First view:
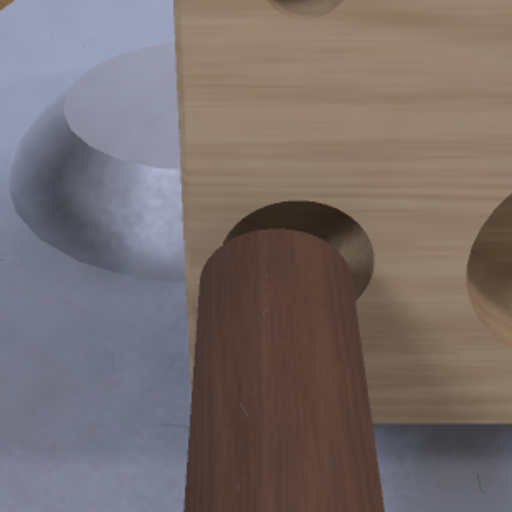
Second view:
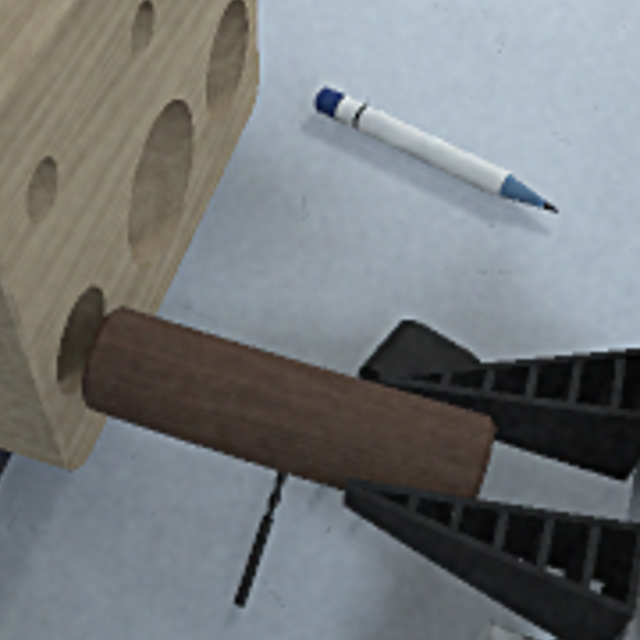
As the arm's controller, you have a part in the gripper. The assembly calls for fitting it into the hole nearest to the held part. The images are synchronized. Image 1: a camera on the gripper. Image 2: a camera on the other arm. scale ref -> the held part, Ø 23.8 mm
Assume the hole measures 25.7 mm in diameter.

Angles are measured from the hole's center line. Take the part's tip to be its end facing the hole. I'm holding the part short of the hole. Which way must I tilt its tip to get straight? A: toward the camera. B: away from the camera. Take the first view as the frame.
B
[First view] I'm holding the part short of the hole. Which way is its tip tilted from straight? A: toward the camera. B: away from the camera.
A
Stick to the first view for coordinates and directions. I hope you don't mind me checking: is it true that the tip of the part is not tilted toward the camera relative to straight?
No
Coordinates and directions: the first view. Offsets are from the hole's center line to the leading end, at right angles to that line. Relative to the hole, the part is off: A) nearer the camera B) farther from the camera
A
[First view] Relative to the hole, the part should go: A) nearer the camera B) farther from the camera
B
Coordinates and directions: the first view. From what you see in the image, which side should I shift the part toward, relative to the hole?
The right
